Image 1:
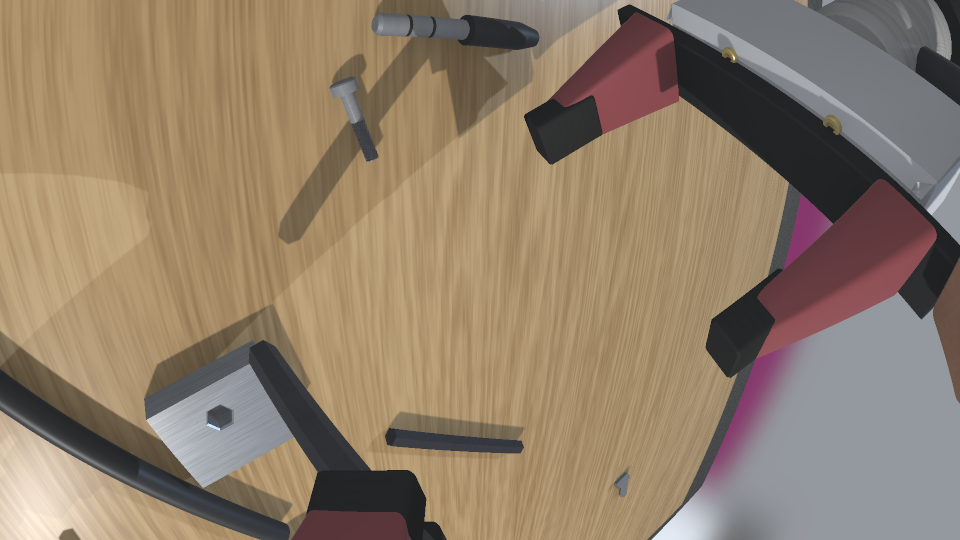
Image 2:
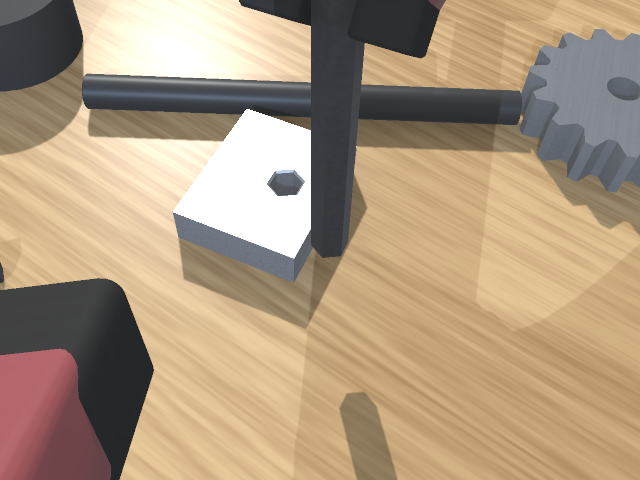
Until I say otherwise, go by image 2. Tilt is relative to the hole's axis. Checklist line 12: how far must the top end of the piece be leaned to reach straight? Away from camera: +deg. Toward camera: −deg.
3°

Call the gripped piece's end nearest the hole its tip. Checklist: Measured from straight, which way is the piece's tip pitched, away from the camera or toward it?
The tip is pitched 3° away from the camera.

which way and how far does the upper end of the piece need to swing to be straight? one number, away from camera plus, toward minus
+3°

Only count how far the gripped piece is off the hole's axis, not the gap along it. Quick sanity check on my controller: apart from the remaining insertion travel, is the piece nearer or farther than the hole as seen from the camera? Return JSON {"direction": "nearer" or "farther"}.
{"direction": "nearer"}

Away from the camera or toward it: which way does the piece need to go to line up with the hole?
away

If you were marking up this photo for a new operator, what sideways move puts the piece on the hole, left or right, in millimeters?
Left, 10 mm

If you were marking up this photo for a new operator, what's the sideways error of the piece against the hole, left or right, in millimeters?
Right, 10 mm
